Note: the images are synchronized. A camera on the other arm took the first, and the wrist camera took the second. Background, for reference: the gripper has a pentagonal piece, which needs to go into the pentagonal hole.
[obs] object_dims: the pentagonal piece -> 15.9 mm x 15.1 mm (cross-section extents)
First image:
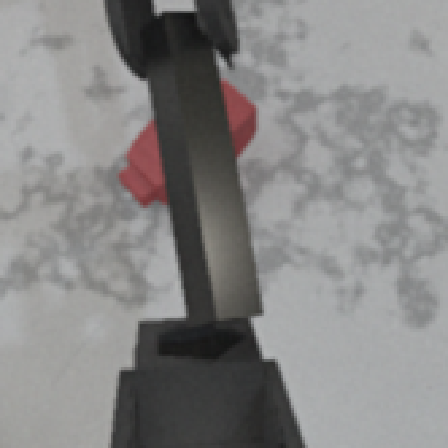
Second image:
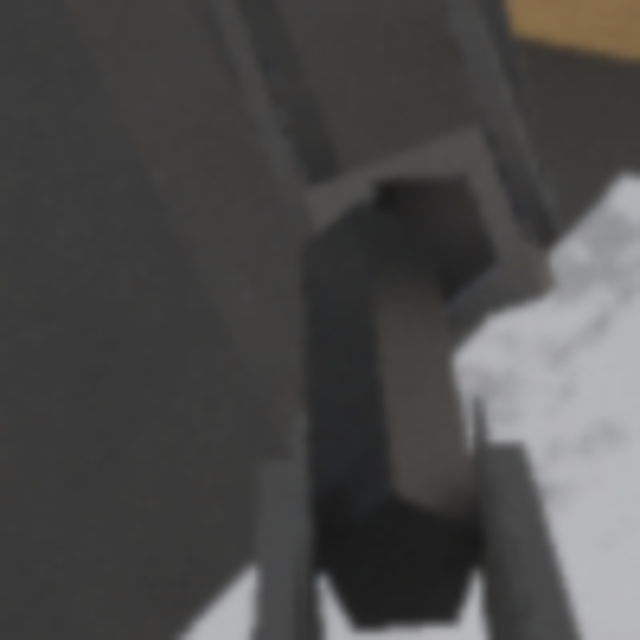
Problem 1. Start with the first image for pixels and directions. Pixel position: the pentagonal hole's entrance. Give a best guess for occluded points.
(196, 338)

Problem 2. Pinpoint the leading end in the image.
(229, 320)

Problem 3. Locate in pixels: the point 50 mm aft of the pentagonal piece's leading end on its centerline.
(188, 89)

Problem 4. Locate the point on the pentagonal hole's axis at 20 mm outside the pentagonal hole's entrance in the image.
(190, 244)

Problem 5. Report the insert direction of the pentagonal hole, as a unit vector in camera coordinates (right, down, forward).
[0.07, 0.90, 0.43]

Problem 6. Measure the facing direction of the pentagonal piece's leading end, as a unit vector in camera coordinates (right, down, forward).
[0.16, 0.99, 0.00]

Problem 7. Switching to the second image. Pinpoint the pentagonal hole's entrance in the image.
(422, 244)

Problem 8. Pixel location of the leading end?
(365, 259)

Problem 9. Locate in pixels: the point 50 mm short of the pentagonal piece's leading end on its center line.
(390, 473)

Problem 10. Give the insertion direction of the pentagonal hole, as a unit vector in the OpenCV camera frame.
[0.23, -0.17, 0.96]

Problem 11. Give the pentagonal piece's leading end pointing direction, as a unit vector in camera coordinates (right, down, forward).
[-0.02, -0.52, 0.85]

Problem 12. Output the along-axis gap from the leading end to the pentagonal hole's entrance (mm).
4 mm

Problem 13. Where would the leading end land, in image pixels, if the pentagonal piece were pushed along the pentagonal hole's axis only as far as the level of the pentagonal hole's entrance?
(371, 257)

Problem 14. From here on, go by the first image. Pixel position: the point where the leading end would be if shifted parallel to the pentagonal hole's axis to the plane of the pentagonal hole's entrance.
(229, 337)

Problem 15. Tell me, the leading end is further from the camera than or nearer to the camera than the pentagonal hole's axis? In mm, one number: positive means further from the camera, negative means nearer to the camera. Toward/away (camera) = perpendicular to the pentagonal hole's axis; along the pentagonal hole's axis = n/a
0

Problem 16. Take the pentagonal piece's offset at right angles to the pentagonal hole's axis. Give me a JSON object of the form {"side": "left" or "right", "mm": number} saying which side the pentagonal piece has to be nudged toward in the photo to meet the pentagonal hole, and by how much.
{"side": "left", "mm": 7}

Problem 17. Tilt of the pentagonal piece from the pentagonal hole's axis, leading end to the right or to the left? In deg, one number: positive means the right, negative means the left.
6.5

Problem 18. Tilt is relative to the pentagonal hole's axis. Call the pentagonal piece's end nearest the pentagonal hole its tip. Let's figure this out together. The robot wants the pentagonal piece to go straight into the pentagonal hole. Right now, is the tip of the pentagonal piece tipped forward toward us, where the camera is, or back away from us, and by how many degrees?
Forward toward us, 25.2 degrees.

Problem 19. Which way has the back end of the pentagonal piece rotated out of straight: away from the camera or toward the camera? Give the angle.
Away from the camera, 25.2°

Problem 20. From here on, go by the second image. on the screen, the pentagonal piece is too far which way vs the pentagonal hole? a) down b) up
a
